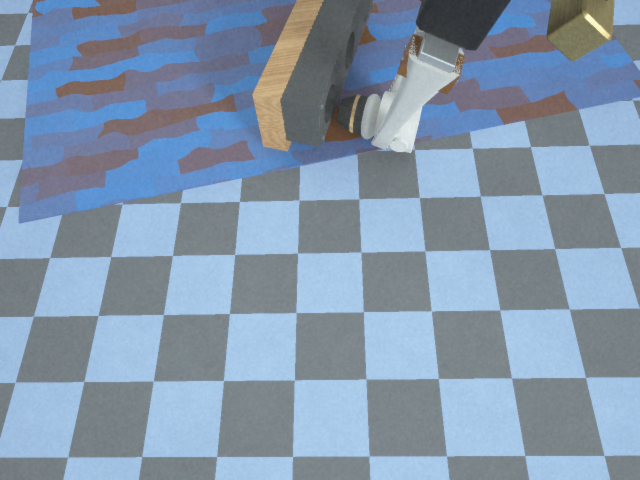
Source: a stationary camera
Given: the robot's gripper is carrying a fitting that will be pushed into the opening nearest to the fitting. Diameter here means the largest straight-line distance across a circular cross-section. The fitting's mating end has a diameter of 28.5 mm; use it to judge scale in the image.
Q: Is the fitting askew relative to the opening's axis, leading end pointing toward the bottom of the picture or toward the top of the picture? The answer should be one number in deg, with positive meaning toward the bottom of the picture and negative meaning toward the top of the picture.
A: 0
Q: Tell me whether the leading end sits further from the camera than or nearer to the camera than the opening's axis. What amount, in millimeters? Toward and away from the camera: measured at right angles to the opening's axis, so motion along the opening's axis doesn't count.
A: Can't tell exactly from this view: somewhere between 0.0 mm and 15.0 mm further. A closer look or another angle would help.
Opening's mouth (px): x=329, y=103
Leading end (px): x=340, y=110
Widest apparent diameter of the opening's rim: 40 px
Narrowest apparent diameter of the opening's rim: 8 px
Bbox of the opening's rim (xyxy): [324, 83, 335, 122]
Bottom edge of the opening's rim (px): x=326, y=123
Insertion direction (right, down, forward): [-0.96, -0.23, 0.17]
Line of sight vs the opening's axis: 78 degrees
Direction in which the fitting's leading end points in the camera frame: [-0.96, -0.23, 0.17]
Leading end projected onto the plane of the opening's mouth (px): x=331, y=109
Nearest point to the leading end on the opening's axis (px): x=339, y=105
